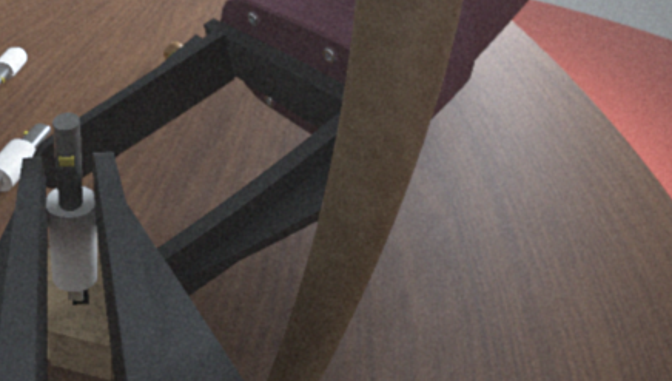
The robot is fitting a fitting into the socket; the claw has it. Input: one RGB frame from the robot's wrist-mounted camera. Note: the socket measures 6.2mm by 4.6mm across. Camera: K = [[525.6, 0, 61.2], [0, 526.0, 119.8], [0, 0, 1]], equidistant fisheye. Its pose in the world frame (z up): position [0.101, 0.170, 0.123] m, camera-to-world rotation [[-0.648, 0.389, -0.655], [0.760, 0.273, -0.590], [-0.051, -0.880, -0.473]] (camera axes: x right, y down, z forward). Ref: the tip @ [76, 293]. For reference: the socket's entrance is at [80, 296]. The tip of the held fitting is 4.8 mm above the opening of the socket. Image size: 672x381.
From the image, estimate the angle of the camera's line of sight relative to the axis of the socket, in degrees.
43°
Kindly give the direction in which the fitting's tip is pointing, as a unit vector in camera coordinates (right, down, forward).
[0.06, 0.91, 0.41]
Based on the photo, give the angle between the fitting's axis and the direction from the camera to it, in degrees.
47°
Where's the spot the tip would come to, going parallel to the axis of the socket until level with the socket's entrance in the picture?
[76, 305]
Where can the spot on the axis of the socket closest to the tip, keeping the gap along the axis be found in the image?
[80, 284]
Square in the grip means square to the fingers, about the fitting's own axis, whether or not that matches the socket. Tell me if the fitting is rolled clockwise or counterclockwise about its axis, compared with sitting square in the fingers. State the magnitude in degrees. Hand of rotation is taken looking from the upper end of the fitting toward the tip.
Clockwise, 6°
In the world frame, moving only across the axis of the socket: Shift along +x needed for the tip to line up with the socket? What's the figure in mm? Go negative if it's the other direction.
-3.2
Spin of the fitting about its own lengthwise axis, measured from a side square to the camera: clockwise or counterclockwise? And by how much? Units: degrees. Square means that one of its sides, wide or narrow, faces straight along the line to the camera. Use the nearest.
Clockwise, 6°
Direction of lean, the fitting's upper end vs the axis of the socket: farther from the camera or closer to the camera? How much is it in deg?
Farther, 4°
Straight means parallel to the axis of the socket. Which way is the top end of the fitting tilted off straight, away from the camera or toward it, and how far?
Away from the camera, 4 degrees
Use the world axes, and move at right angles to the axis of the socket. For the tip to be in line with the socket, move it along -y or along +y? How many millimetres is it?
-y, 1.3 mm
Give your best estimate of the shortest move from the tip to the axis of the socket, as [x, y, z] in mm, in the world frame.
[-3.2, -1.3, 0.0]
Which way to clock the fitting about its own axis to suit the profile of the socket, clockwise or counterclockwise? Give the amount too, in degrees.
Counterclockwise, 6°
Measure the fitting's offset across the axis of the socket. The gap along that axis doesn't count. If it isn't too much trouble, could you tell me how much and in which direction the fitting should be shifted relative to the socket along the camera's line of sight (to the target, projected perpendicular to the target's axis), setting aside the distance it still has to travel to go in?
3.3 mm away from the camera
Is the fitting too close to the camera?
Yes.
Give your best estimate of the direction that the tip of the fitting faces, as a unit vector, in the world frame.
[0.05, 0.05, -1.00]
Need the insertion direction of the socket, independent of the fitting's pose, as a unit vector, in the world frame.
[0.00, 0.00, -1.00]
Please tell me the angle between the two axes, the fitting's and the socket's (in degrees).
4°
